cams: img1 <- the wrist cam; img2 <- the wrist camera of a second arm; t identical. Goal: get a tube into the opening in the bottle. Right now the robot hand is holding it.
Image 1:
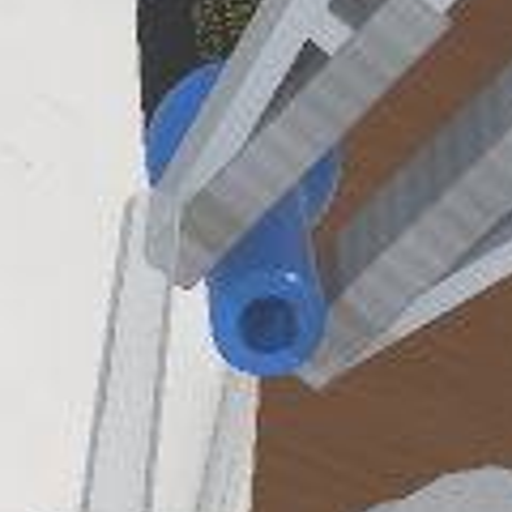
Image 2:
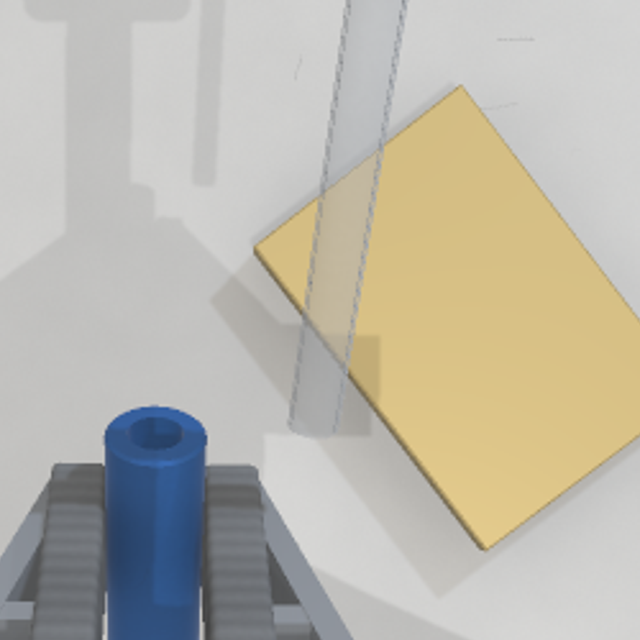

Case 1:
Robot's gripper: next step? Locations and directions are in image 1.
Swing the tube's tail end 4 degrees right, pivoting on its tip. Shift the tube 0.0098 m right and 0.0138 m farther from the camera. Then guide it straight in.
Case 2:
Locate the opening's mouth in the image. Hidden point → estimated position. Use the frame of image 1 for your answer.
[268, 325]
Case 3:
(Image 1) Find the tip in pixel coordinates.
[151, 215]
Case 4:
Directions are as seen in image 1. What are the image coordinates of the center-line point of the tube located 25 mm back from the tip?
[137, 331]
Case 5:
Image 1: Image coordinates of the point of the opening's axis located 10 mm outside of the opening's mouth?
[275, 370]
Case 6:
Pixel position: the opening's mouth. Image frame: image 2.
[155, 433]
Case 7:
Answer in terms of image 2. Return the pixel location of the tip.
[313, 425]
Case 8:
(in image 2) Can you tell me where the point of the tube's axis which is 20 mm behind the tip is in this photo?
[339, 252]
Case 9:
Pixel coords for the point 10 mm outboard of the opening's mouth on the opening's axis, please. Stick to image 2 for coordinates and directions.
[156, 354]
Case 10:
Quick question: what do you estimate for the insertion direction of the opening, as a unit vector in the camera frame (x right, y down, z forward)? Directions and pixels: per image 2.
[-0.02, 0.76, 0.65]
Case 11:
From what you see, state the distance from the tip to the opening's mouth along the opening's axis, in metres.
0.0030
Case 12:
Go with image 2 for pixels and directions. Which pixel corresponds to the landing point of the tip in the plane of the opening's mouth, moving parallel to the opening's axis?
[311, 448]
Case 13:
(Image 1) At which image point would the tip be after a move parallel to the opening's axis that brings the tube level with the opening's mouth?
[150, 203]
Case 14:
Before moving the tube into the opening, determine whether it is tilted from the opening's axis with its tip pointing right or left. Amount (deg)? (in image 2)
3 degrees left
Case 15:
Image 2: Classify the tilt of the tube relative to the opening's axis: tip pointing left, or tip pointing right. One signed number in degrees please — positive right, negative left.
-3
